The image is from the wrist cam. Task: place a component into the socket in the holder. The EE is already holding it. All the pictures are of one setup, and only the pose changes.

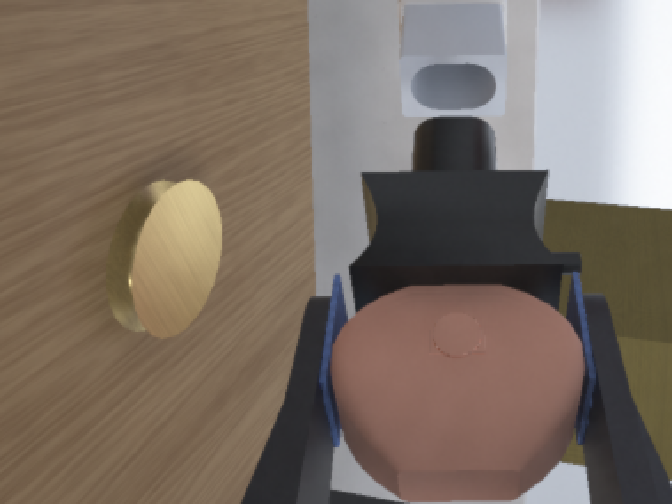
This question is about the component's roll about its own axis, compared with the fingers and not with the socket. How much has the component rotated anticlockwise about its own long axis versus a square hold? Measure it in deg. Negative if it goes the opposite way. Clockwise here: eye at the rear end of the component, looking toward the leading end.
0

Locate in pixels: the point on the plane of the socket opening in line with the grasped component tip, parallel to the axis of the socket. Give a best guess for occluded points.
(453, 87)

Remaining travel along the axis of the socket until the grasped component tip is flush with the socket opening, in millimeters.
17.0 mm

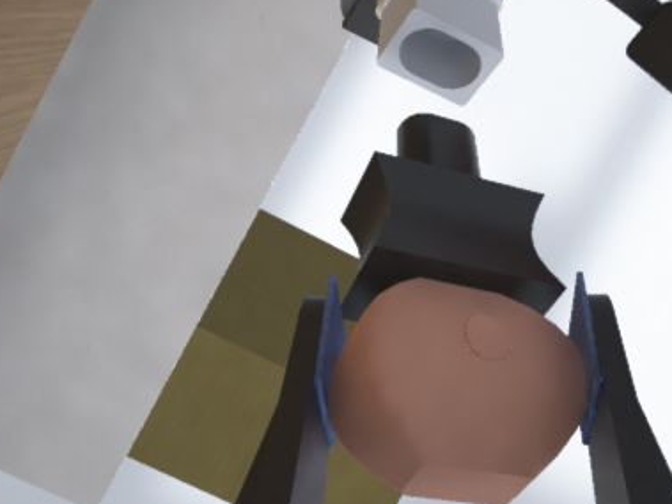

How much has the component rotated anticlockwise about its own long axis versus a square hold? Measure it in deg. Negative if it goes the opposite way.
-24

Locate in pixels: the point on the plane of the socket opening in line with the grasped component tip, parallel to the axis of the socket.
(435, 83)

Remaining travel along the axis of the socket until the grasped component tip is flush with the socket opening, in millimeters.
19.0 mm

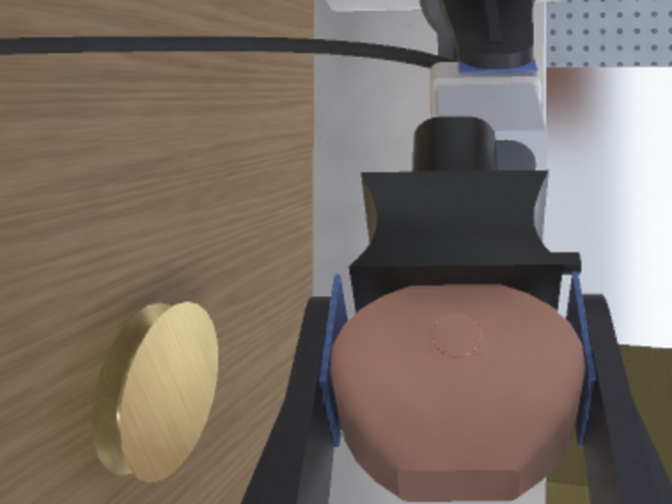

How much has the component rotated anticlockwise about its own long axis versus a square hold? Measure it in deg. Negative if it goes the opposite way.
0

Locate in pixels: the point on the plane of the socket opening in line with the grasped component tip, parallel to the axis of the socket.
(454, 132)

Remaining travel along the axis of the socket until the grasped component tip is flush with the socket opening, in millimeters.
1.2 mm

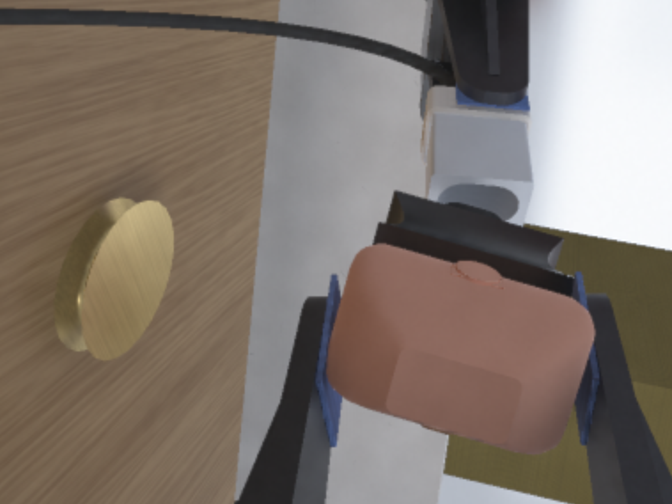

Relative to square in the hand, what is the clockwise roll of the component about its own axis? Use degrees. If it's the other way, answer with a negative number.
16

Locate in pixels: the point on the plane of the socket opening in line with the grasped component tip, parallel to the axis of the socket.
(467, 193)

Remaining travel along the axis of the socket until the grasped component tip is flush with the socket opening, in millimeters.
11.3 mm

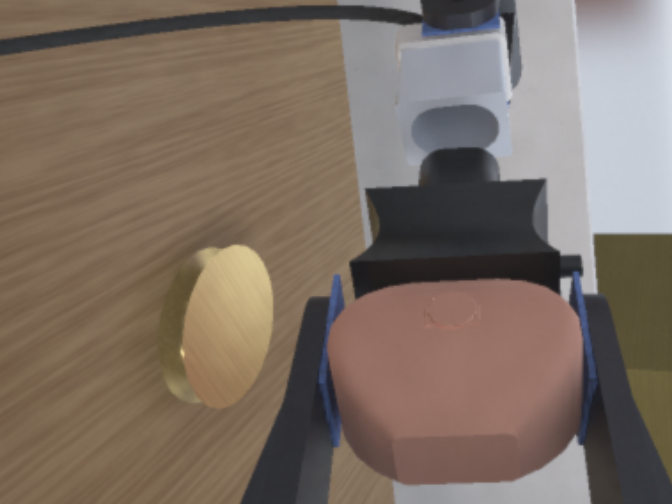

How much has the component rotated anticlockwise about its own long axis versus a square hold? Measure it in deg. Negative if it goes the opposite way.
4

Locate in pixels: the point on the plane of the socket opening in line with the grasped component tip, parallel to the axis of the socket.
(459, 148)

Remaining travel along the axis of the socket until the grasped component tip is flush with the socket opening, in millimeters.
6.9 mm

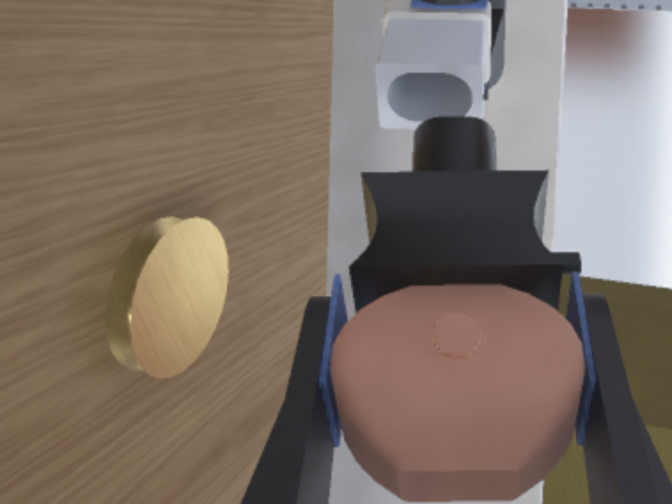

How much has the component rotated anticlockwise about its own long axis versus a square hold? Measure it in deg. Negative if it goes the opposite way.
0

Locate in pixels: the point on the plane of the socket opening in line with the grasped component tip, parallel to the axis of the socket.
(457, 98)

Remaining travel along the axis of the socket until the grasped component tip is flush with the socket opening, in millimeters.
14.5 mm

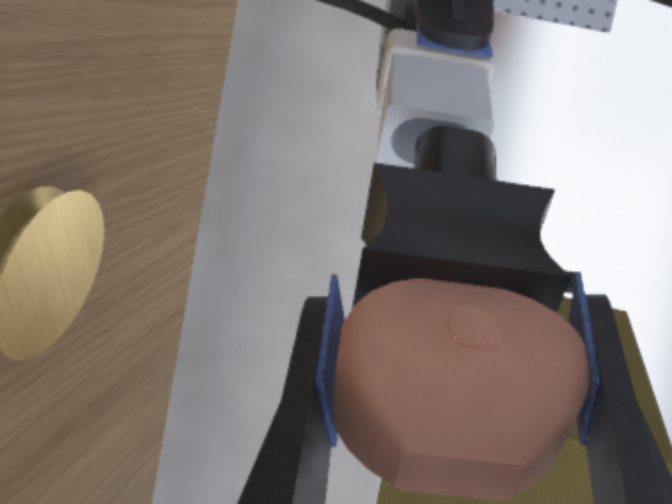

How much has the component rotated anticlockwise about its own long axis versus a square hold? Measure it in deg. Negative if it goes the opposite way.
-12

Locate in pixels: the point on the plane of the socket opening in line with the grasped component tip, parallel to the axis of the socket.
(454, 125)

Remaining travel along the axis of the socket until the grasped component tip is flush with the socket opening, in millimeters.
7.8 mm

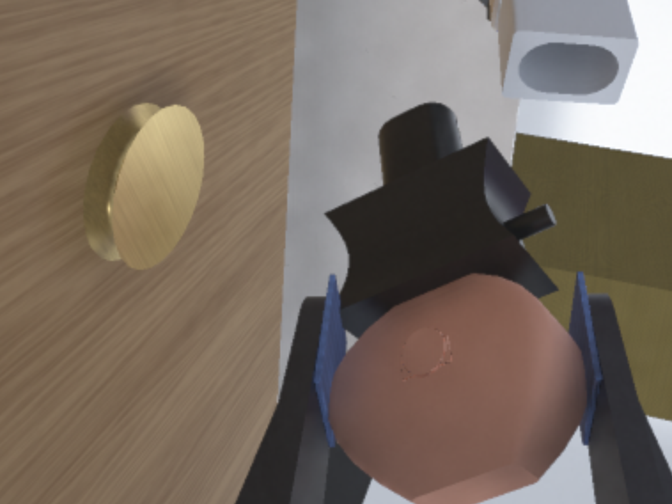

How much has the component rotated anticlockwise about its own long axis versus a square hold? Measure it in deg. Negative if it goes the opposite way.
27

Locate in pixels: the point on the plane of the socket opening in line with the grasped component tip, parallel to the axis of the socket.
(417, 120)

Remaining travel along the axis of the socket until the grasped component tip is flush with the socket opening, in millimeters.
1.7 mm
